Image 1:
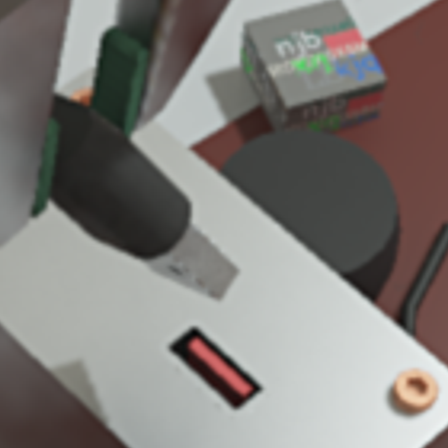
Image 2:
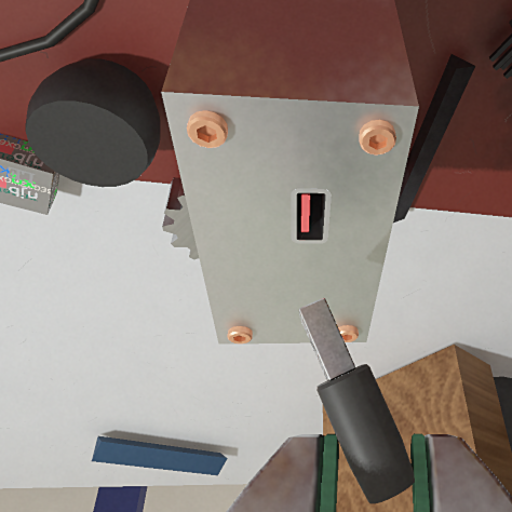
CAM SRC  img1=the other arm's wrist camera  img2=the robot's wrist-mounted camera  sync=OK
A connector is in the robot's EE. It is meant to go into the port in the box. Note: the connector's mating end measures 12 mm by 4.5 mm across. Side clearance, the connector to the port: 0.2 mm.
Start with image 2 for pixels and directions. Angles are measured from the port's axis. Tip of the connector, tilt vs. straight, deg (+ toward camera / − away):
26°
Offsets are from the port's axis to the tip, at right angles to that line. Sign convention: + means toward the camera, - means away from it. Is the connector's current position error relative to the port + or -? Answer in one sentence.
The error is -.
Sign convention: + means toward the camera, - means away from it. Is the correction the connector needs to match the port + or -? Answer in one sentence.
The correction is +.
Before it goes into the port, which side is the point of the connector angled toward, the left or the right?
It's angled toward the left.
